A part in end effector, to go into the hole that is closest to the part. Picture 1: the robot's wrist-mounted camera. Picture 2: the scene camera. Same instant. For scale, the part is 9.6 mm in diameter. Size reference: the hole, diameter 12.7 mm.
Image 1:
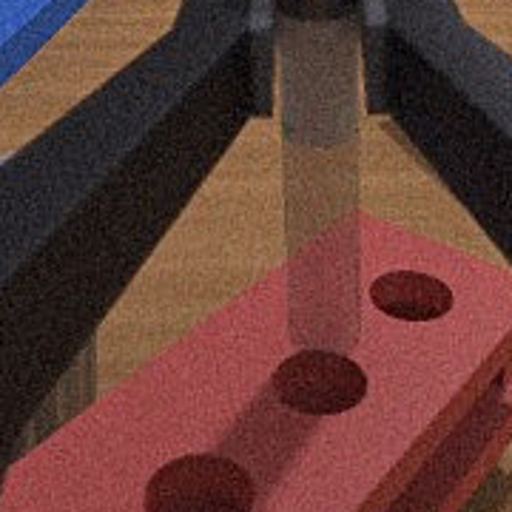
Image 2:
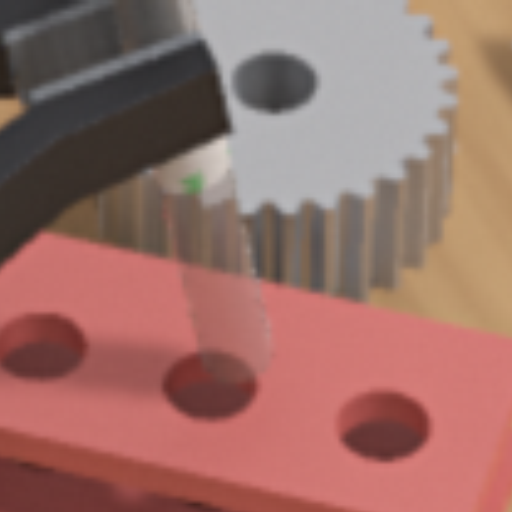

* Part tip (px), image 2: (238,359)
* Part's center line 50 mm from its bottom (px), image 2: (168,68)
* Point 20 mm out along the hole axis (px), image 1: (327,246)
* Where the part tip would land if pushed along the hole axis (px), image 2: (238,382)
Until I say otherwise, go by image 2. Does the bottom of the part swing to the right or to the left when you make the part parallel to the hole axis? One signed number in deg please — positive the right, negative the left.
-10
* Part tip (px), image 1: (325,336)
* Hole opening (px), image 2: (210,385)
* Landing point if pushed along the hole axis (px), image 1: (323,362)
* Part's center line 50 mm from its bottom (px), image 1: (317,11)
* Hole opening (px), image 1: (319,381)
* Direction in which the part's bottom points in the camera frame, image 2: [0.19, 0.55, 0.81]
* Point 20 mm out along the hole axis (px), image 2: (210,275)
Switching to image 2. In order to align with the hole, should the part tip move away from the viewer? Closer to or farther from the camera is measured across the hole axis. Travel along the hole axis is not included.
No
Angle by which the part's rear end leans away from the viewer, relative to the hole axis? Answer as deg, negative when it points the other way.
1
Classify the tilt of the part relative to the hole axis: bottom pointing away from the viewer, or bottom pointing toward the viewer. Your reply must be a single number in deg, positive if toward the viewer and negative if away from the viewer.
1
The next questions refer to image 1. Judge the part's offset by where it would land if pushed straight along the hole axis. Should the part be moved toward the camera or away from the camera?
toward the camera
